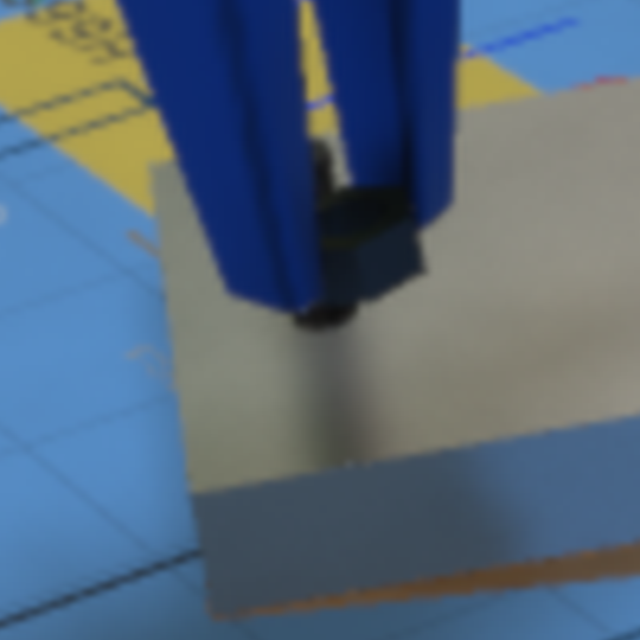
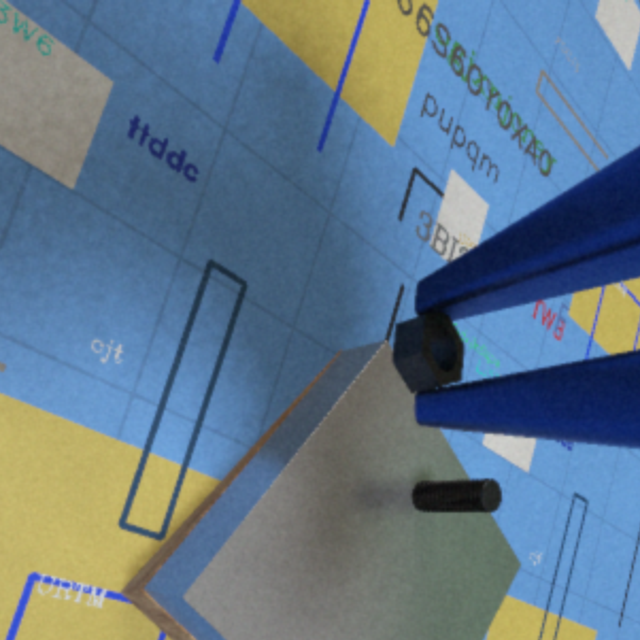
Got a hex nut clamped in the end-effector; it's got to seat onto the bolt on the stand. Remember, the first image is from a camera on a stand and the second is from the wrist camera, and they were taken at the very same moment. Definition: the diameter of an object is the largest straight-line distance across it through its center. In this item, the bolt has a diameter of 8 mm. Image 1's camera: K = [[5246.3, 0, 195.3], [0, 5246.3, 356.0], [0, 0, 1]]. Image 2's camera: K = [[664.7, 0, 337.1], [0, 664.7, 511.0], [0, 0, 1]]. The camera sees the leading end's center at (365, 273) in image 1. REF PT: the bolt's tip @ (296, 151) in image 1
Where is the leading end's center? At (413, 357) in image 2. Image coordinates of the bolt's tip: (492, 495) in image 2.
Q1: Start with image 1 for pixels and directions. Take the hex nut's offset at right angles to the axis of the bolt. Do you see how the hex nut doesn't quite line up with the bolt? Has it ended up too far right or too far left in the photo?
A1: It's ended up too far right.
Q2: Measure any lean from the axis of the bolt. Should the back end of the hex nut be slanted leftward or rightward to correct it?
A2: It should be slanted rightward.
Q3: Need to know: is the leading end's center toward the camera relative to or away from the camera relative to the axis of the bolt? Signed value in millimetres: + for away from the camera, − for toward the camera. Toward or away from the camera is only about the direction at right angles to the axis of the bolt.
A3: -41.7
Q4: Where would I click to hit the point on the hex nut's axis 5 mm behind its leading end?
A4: (353, 232)
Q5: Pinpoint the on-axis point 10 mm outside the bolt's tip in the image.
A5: (281, 71)
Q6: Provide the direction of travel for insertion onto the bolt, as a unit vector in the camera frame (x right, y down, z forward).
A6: [0.17, 0.87, 0.47]
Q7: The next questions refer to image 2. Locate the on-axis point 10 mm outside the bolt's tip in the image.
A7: (532, 495)
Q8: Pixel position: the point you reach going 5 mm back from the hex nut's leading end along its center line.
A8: (435, 350)
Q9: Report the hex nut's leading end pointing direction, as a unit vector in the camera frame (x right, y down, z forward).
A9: [-0.73, 0.07, 0.68]
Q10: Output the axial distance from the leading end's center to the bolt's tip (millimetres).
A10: 5.1 mm
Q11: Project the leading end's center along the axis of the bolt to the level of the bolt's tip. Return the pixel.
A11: (393, 361)
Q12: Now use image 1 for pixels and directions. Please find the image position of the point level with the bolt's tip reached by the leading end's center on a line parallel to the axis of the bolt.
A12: (372, 315)
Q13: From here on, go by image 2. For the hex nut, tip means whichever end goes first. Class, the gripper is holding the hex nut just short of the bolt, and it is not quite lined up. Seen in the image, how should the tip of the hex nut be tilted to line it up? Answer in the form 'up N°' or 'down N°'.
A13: up 3.6°
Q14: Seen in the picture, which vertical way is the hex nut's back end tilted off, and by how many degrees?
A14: Up, 3.6°
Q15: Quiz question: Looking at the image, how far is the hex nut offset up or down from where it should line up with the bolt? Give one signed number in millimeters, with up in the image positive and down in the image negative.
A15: +29.7 mm
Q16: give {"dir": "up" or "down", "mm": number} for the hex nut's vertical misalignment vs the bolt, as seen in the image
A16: {"dir": "up", "mm": 29.7}
